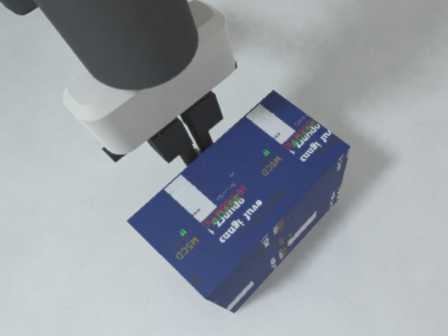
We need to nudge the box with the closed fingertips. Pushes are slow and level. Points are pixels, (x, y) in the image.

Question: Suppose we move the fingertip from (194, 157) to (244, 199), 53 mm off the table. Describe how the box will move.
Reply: It slides along with almost no turn.
